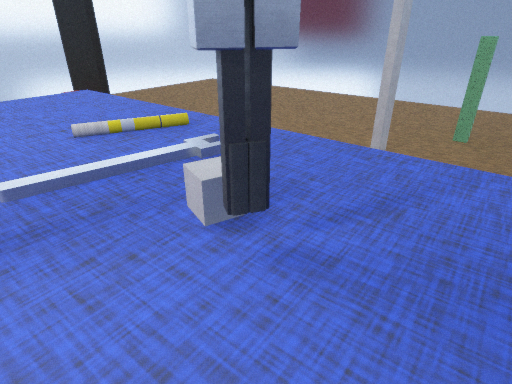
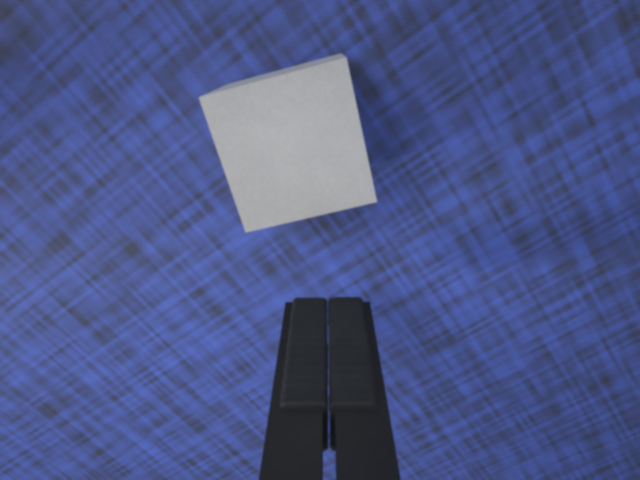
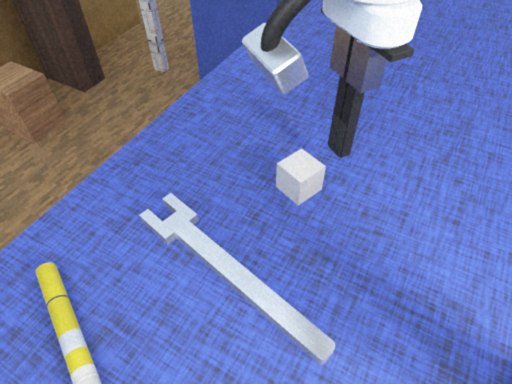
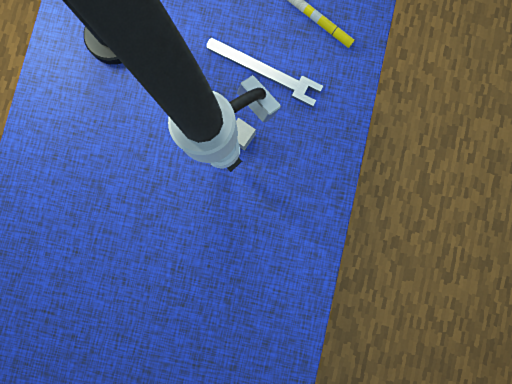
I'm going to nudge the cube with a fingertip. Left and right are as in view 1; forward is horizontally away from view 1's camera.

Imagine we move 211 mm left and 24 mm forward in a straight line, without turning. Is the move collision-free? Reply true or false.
true
